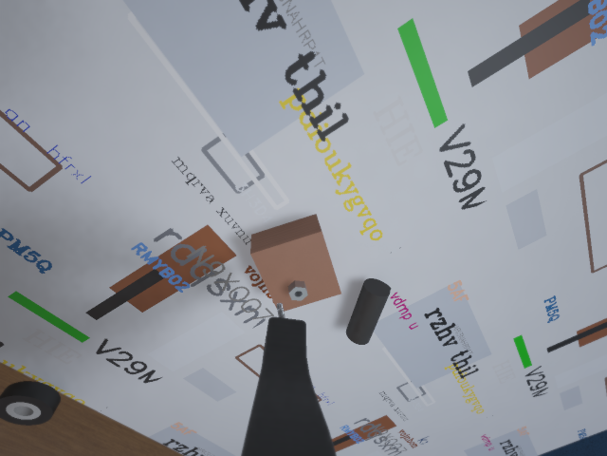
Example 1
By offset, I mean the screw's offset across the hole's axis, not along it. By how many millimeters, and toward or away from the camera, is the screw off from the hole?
1.7 mm toward the camera.

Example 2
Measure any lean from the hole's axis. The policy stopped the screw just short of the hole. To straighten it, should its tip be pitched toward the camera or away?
Its tip should be pitched away from the camera.

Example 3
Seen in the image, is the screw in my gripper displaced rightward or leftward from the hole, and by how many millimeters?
Leftward, 9.6 mm

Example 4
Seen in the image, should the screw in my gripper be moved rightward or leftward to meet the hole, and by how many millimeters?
Rightward, 9.6 mm

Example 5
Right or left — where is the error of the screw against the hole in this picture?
Left
